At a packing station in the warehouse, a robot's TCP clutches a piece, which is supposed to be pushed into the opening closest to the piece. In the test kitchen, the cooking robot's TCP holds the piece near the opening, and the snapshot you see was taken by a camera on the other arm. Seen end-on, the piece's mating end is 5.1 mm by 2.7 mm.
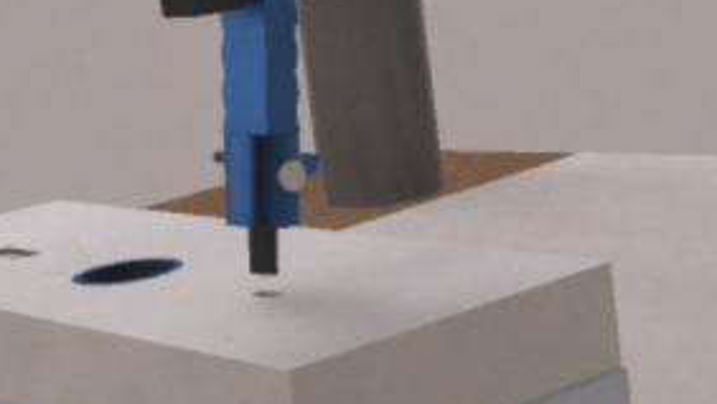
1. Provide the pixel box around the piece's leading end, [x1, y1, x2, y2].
[248, 271, 279, 276]
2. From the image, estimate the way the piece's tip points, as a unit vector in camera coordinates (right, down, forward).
[0.02, 1.00, 0.09]
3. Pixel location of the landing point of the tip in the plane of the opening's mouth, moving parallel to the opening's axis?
(266, 293)
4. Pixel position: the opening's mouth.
(267, 293)
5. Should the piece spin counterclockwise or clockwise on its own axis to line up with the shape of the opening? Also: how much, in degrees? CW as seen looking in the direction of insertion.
Can't tell exactly from this view: probably between 37.0° clockwise and 3.0° clockwise. A closer look or another angle would help.
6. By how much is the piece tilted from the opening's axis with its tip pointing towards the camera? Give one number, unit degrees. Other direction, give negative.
2.6
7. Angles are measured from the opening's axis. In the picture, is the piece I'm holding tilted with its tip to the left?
Yes
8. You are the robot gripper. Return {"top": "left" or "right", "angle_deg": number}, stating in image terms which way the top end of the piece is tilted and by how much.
{"top": "right", "angle_deg": 6.6}
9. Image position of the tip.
(263, 273)
